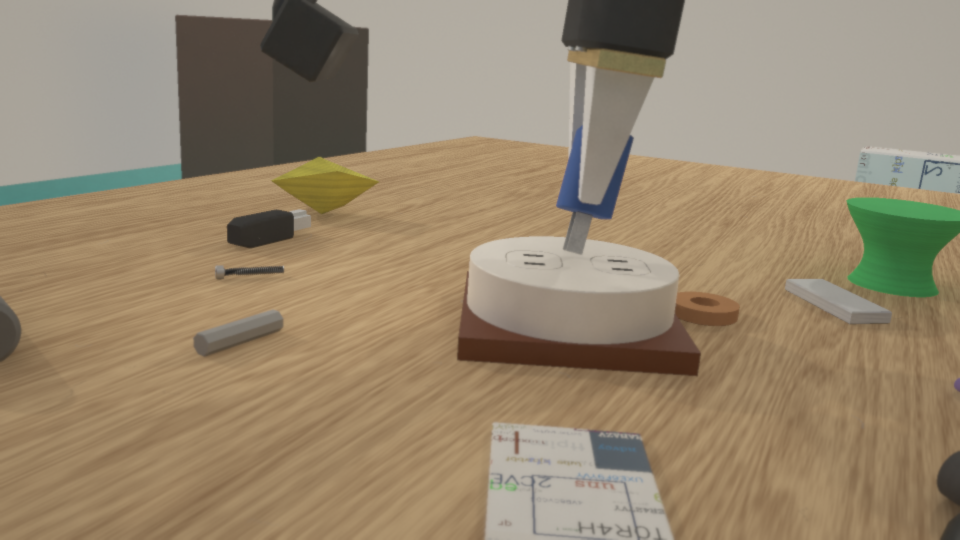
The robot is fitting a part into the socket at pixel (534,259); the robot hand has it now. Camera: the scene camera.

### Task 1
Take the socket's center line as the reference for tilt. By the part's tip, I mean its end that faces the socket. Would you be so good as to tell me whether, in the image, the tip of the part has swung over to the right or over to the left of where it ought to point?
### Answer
It has swung 10° over to the left.
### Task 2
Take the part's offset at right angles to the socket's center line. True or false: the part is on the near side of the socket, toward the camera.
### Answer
False
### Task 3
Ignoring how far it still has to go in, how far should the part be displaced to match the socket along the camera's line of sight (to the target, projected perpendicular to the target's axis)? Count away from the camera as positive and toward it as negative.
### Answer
-5 mm
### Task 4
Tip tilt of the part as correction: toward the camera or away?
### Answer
As correction, the tip should be tilted 13° away from the camera.
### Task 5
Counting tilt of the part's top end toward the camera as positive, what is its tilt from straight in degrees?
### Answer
-13°
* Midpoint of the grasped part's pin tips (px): (571, 252)
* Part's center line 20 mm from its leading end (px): (585, 203)
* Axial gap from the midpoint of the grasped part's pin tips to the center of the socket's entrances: 0.003 m
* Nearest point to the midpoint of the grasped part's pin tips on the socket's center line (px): (534, 252)
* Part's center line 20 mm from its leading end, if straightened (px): (576, 203)
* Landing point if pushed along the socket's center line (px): (571, 259)
